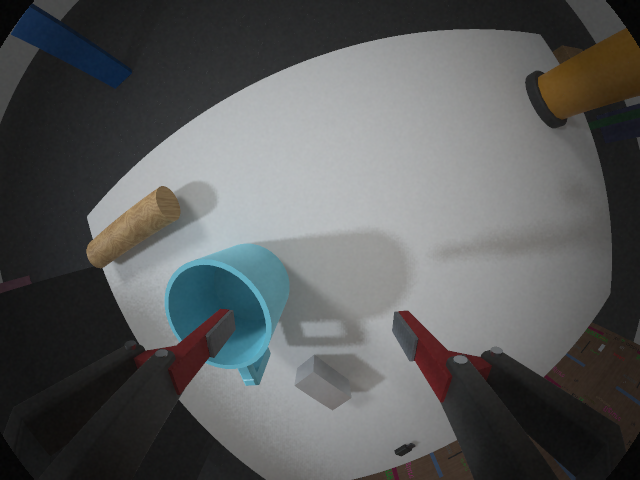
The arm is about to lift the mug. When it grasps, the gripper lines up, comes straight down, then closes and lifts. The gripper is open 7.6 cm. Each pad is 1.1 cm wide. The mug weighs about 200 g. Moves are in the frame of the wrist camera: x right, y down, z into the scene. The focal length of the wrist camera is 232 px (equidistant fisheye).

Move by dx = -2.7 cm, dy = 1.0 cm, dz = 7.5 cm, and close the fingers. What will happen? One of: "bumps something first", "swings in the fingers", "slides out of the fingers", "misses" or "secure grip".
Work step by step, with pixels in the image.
Open fingertips: (236, 299) and (329, 301)
Their height above the table: 3.6 cm
Way in: clear.
The fingers overlap it by 4.6 cm from their tips.
Width at the pads: 0.3 cm
Once gripped, the pads press on it about 10° from head-on.
Weight: about 200 g
Center of mass: (239, 302), 3.7 cm horizontally from the middle of where it's gripped
The pads can hold that.
Answer: secure grip

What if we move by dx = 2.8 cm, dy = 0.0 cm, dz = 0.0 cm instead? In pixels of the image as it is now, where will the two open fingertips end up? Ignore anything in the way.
(290, 323) and (442, 316)

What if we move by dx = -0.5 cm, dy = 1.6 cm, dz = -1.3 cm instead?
(218, 359) and (387, 364)

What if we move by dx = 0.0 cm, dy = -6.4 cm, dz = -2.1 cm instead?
(214, 176) and (411, 174)

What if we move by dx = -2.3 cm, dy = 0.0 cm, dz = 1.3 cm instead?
(206, 308) and (342, 314)
